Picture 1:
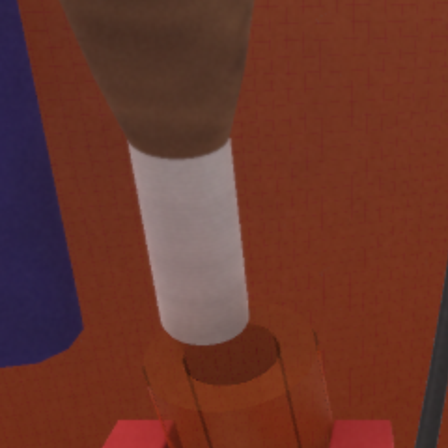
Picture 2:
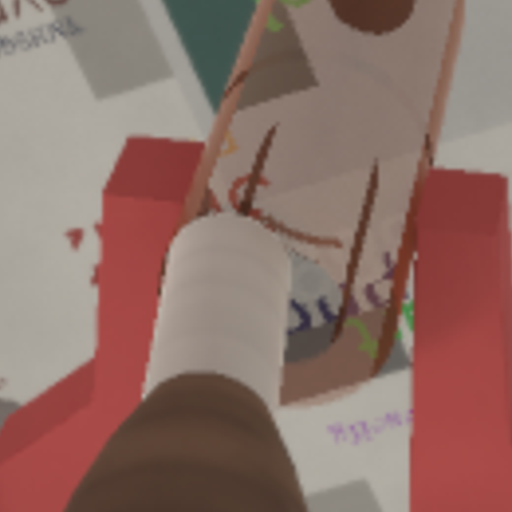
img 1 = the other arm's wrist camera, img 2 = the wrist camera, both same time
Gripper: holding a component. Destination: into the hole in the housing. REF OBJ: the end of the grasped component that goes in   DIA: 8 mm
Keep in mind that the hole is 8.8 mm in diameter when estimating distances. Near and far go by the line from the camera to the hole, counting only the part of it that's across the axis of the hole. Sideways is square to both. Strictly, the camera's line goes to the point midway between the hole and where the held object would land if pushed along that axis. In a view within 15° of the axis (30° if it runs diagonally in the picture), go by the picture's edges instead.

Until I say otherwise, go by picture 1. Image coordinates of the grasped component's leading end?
[206, 320]
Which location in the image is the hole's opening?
[231, 353]
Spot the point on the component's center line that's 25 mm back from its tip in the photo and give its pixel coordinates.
[168, 59]
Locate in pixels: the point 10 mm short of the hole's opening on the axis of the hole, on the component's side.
[207, 262]
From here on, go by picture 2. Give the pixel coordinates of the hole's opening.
[278, 307]
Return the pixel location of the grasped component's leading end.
[230, 265]
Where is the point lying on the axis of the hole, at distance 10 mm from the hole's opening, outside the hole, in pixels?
[253, 392]
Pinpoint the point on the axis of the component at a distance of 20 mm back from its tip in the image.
[205, 441]
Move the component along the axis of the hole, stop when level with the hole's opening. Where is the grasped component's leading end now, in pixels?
[233, 256]
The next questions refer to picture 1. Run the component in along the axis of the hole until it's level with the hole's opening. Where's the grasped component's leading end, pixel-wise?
[208, 329]
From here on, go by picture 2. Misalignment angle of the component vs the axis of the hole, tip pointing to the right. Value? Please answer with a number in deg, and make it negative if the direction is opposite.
-5
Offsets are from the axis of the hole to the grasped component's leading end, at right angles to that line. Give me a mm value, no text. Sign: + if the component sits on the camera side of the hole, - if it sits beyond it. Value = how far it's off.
2.6
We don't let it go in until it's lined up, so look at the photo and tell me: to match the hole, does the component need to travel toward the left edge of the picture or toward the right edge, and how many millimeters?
Toward the right edge, 3.7 mm
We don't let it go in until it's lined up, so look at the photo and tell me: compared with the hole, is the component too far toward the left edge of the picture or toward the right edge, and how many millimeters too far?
Toward the left edge, 3.7 mm
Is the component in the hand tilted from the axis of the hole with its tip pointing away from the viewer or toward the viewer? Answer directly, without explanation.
away
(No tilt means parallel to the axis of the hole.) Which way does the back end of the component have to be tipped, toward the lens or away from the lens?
Away from the lens
